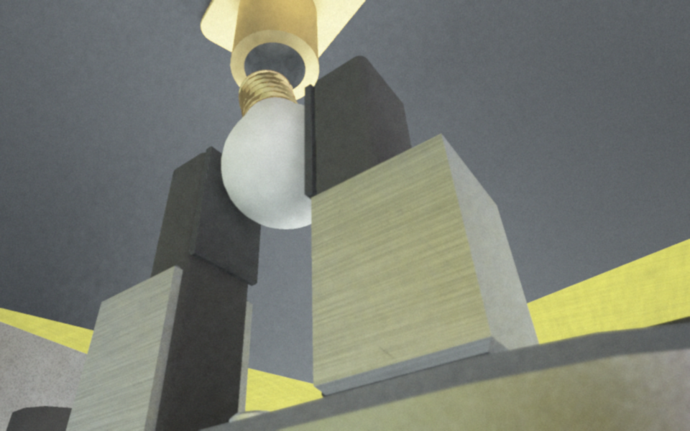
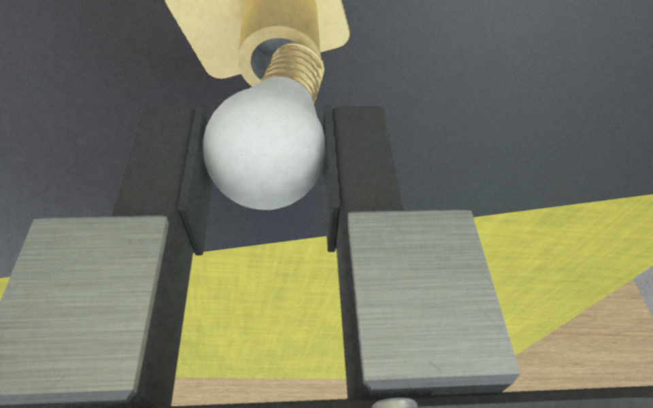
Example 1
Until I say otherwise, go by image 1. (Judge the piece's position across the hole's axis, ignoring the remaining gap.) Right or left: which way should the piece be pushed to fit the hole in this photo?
It should be pushed to the right.

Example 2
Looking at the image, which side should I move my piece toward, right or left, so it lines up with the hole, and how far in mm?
Right, 2.0 mm

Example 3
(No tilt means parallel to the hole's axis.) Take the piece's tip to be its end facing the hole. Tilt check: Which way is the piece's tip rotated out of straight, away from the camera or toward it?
The tip is rotated 11° away from the camera.

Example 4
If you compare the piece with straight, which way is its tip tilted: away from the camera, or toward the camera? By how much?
Away from the camera, 11 degrees

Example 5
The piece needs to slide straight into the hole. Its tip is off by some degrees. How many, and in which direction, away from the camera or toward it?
11 degrees, away from the camera.

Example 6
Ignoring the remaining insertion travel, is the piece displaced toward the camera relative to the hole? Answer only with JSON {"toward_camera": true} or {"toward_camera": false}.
{"toward_camera": false}

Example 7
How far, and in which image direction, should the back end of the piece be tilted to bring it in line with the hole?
10° to the left

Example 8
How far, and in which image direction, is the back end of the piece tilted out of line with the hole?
10° to the right

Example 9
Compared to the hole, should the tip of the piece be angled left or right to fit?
Right.
